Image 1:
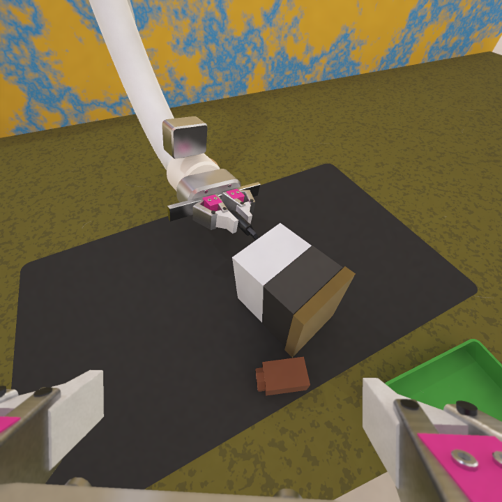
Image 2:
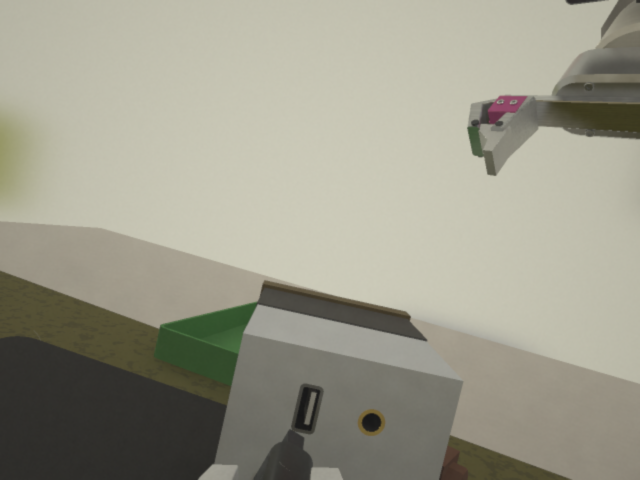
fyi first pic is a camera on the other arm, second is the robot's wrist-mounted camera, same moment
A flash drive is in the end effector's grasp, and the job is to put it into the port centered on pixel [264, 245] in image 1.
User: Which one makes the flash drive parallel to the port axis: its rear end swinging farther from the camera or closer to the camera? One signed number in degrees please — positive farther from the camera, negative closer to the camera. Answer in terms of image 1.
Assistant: 0

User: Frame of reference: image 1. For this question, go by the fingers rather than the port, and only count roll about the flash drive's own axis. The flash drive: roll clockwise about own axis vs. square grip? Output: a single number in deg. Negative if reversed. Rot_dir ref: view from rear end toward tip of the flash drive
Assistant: 31

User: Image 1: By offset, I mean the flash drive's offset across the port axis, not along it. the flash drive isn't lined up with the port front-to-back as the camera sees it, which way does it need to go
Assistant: forward, toward the camera

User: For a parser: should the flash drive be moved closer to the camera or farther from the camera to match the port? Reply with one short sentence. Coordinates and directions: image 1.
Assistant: It should be moved closer to the camera.

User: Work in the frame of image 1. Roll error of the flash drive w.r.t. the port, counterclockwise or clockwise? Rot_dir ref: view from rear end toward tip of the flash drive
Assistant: Clockwise

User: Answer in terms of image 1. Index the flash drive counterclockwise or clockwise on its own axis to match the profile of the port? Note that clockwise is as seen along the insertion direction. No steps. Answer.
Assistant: Counterclockwise

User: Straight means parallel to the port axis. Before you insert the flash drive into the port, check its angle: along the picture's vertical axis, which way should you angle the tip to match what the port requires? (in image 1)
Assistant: Up

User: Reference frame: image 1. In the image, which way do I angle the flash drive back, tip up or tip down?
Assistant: Tip up
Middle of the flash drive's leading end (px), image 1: (256, 236)
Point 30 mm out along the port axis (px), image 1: (245, 230)
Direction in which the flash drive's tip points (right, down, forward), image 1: [0.63, 0.63, -0.46]
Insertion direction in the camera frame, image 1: [0.67, 0.58, -0.46]
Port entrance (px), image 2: (307, 408)
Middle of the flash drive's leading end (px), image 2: (285, 453)
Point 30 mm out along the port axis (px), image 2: (308, 464)
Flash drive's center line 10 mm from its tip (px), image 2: (281, 473)
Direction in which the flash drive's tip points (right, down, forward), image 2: [0.03, -0.02, 1.00]
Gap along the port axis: 17.7 mm
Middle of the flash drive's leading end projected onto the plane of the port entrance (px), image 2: (287, 421)
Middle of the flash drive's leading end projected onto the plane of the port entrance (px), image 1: (267, 245)

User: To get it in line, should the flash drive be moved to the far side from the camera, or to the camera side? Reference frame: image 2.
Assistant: To the camera side, 4.0 mm.

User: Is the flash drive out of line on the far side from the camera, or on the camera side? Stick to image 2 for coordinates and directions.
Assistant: On the far side from the camera, 4.0 mm.
